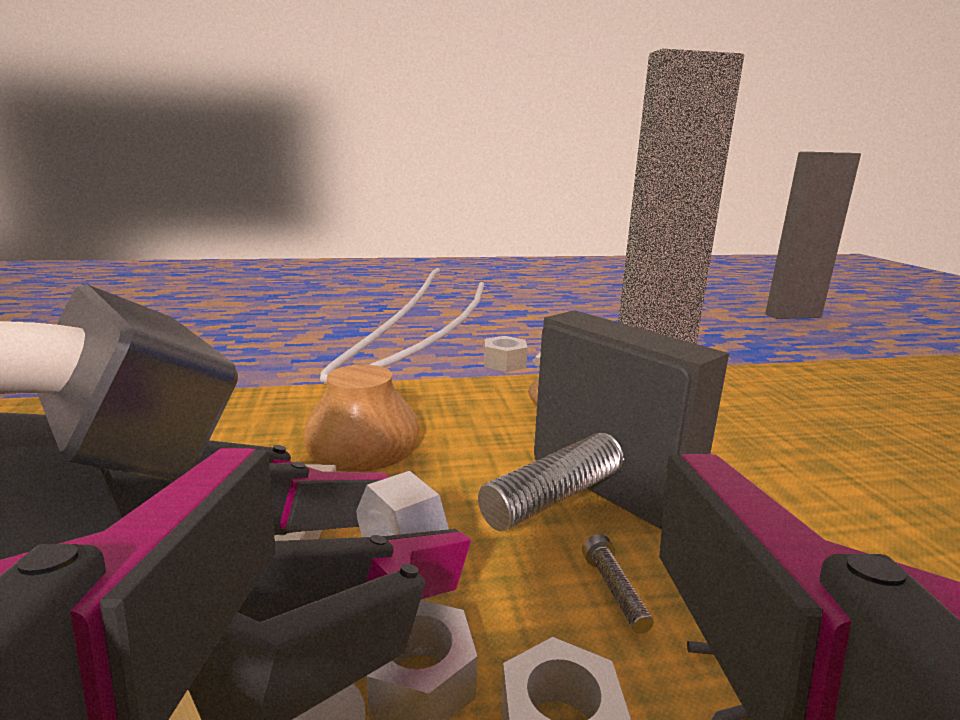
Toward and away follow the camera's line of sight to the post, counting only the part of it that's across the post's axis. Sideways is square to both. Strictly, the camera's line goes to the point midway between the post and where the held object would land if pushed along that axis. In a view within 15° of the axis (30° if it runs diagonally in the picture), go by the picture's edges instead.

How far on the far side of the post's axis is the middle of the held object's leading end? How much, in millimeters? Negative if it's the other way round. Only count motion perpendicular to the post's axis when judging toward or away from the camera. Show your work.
Leading end at (424, 521), post at (493, 508)
Gap along the axis ≈ 31.6 mm
Pushed straight on, it lands at (490, 490)
Its miss has a component of 5.1 px nearer to the camera
Scale that way ≈ 1.48 px/mm
Offset = 5.1 / 1.48 = 3.4 mm
Answer: -3.4
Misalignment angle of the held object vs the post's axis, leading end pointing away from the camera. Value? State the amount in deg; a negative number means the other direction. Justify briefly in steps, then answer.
If it were straight, the held object would be seen about 62° from end-on
It's seen about 63° from end-on
Its rear end leans 63 - 62 = 1° further from the camera, so its leading end points nearer to the camera
Answer: -1
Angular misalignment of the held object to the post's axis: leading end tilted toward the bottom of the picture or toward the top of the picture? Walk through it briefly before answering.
Leading end at (424, 521)
10 mm back along its center line: (399, 531)
If it were straight, that would be at (400, 532)
The difference has a component of 1.5 px toward the top of the picture
At about 3.0 px/mm, that's 1.5 / 3.0 = 0.5 mm
Its rear end leans asin(0.5 / 10) = 3° that way, so its leading end points toward the bottom of the picture
Answer: Down
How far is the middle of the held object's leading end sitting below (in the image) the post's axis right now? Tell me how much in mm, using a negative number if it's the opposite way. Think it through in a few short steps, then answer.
Leading end at (424, 521), post at (493, 508)
Gap along the axis ≈ 31.6 mm
Pushed straight on, it lands at (490, 490)
Its miss has a component of 16.5 px toward the top of the picture
Scale that way ≈ 2.66 px/mm
Offset = 16.5 / 2.66 = 6.2 mm
Answer: -6.2
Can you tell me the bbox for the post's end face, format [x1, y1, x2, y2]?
[477, 485, 509, 530]
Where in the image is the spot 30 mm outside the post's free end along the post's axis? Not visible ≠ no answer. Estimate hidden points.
(430, 538)
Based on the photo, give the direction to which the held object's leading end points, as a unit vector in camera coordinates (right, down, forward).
[0.79, -0.17, 0.59]
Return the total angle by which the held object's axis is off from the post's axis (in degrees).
3
